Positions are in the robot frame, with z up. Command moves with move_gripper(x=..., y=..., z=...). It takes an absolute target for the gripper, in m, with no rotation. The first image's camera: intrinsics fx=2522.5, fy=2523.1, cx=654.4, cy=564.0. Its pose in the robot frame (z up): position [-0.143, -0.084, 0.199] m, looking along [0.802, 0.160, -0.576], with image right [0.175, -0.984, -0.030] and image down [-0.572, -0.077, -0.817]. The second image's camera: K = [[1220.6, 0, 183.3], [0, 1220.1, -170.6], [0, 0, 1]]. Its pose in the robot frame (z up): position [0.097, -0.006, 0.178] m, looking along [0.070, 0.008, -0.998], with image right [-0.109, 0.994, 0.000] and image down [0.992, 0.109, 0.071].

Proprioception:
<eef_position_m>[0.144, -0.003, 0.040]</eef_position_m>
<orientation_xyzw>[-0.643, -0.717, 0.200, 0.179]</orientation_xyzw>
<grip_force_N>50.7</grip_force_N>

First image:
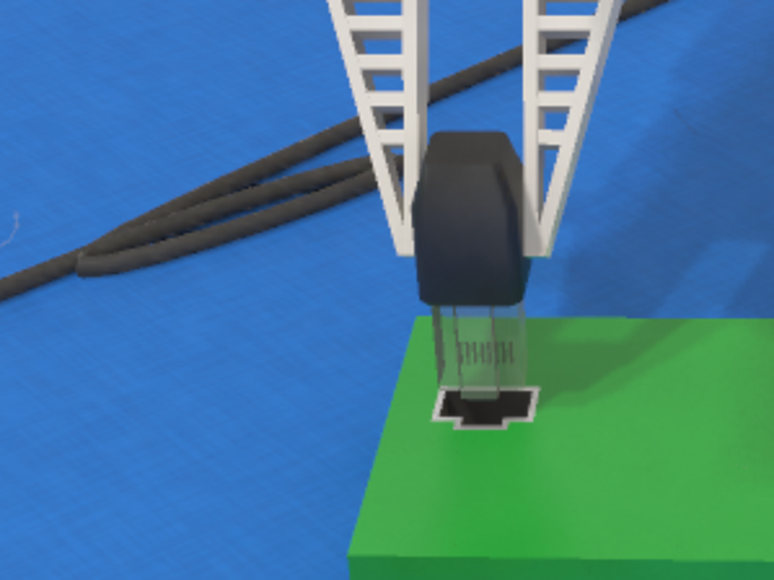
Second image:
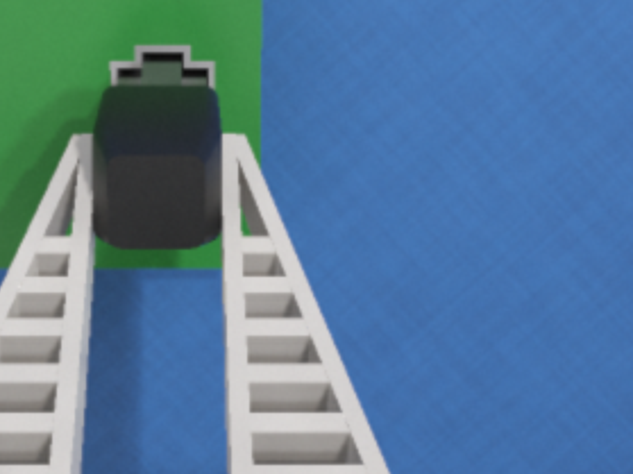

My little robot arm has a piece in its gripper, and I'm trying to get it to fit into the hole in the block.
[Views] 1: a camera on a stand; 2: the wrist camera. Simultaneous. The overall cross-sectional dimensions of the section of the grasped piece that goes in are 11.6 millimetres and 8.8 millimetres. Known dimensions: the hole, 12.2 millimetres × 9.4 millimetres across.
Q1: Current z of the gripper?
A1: 0.040 m
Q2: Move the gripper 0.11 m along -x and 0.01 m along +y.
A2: move_gripper(x=0.034, y=0.007, z=0.040)
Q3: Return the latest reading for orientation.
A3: [-0.643, -0.717, 0.200, 0.179]
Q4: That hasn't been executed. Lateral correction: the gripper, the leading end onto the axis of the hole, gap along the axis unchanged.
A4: move_gripper(x=0.144, y=-0.003, z=0.040)
